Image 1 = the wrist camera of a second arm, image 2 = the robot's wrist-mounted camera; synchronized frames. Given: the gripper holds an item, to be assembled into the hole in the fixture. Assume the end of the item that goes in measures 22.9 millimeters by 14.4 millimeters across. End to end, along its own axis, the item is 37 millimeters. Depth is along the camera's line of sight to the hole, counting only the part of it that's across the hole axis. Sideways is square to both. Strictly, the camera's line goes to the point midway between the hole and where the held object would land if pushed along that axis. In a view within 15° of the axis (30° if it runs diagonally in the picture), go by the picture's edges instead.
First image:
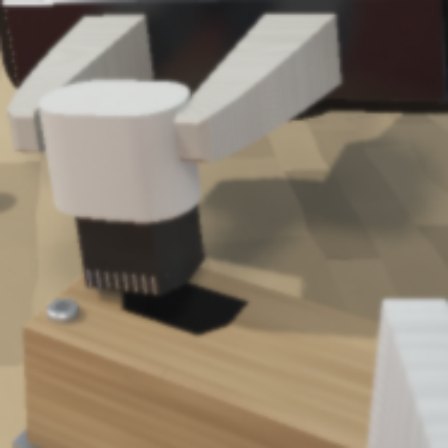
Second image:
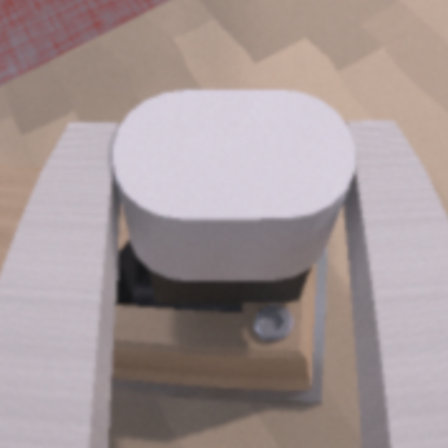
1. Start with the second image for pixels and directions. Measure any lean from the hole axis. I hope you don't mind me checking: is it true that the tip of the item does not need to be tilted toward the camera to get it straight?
No
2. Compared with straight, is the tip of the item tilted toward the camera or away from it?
The tip is tilted 4° away from the camera.
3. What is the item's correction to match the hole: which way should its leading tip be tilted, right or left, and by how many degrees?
Right, 8 degrees
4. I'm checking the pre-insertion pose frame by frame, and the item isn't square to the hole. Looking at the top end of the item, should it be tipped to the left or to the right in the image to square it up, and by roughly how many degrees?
To the left, about 8°
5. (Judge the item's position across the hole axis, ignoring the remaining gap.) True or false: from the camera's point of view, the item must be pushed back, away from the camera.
True
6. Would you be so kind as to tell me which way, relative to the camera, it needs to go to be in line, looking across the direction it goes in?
Away from the camera
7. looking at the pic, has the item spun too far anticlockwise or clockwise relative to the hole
anticlockwise
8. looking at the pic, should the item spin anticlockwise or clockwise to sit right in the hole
clockwise
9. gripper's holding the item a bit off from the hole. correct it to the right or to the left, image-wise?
to the left
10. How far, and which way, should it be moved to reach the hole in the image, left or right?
8.0 mm left
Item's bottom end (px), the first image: (138, 273)
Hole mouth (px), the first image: (178, 303)
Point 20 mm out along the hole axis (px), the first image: (180, 212)
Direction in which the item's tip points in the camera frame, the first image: [0.12, 0.95, 0.28]
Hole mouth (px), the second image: (177, 269)
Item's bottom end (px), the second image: (227, 263)
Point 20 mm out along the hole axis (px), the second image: (152, 220)
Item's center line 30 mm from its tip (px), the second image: (232, 178)
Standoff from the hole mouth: 3.7 mm
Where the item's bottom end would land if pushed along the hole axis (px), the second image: (230, 271)
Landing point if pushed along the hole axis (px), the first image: (138, 289)
